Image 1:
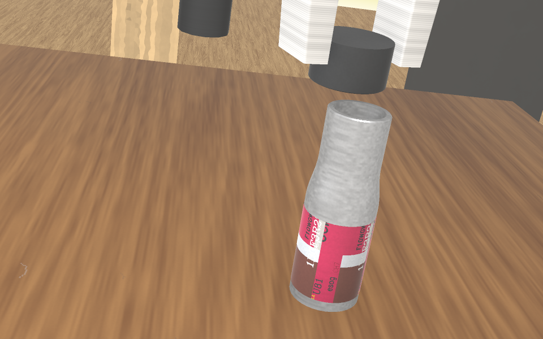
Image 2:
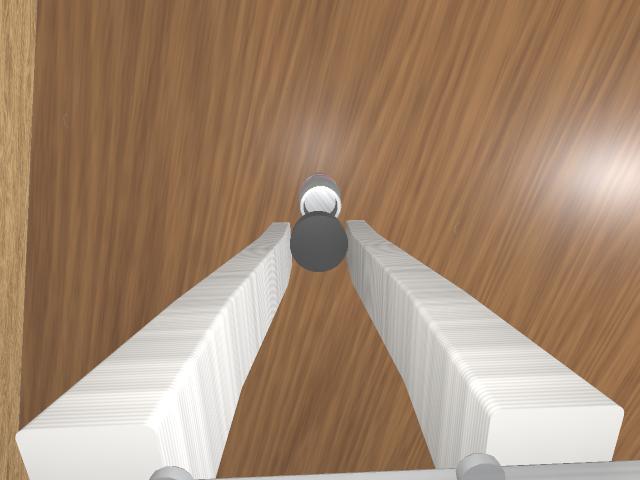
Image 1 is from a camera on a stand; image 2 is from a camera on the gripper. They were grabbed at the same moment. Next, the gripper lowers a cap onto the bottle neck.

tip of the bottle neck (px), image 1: [360, 110]
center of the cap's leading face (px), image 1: [346, 80]
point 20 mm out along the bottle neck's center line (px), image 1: [371, 53]
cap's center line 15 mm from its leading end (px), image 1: [354, 39]
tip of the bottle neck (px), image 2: [320, 206]
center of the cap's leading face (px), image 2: [318, 237]
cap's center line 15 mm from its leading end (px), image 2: [319, 243]
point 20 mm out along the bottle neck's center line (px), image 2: [321, 213]
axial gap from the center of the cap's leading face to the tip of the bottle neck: 6 mm
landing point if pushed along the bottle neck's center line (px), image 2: [318, 234]
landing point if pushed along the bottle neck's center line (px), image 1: [343, 95]
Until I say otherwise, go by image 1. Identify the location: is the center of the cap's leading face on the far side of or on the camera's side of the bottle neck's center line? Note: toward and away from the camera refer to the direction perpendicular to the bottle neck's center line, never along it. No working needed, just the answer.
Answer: far side
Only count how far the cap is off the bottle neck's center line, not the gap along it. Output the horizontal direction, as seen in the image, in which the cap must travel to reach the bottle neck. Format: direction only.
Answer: right
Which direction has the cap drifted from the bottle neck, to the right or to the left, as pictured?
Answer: It has drifted to the left.
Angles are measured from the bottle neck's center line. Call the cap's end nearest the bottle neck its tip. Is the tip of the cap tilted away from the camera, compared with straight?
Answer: Yes
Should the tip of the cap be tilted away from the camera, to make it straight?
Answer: No
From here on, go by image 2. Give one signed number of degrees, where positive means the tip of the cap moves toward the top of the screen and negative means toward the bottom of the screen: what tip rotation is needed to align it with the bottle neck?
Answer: 2.0
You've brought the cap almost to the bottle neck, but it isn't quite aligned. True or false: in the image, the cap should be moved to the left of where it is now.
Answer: False
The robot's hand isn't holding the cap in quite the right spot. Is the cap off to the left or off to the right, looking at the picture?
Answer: It's off to the left.
